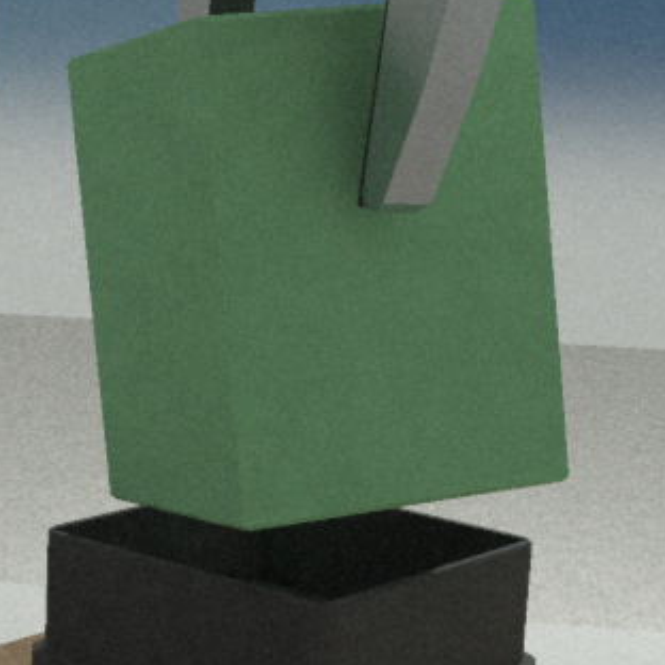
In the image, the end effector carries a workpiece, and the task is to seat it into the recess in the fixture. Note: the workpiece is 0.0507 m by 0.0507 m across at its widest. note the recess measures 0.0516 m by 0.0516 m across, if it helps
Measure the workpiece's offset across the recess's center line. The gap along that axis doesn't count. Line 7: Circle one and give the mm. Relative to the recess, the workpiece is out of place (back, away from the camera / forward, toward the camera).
Forward, toward the camera, 5.0 mm
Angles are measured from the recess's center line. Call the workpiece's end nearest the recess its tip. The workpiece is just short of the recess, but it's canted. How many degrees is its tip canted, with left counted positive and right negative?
-8°
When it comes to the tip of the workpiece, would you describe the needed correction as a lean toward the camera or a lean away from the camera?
Away
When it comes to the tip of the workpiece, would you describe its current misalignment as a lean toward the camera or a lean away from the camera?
Toward
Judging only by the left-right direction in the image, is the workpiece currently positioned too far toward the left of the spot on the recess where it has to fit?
No
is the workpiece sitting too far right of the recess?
yes
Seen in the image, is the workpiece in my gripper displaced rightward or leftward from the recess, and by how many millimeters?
Rightward, 5.4 mm
